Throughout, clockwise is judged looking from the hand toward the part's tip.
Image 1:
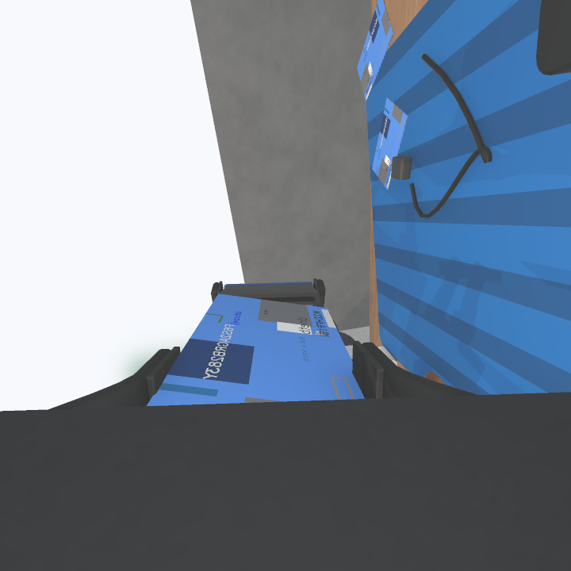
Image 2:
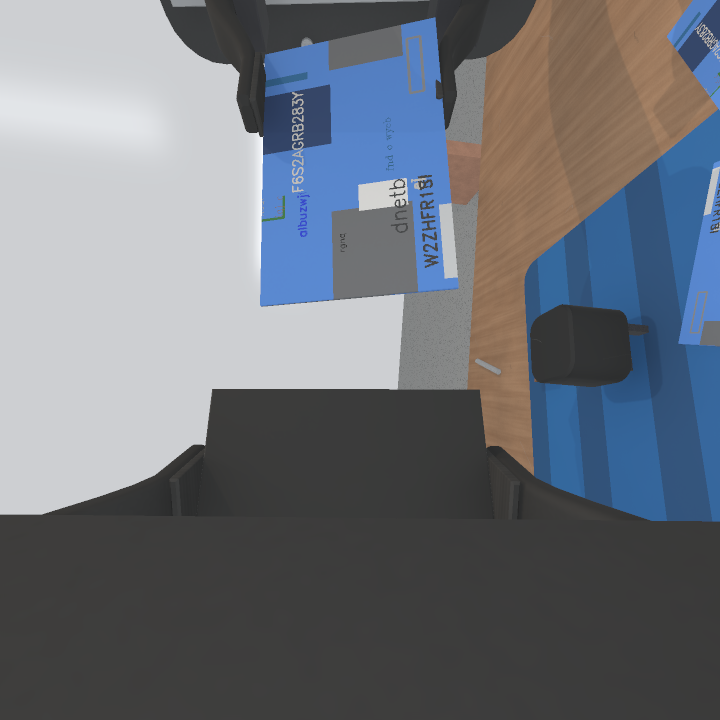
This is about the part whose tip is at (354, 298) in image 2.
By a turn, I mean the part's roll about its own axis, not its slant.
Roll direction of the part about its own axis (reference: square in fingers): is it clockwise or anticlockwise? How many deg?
Clockwise, 9°
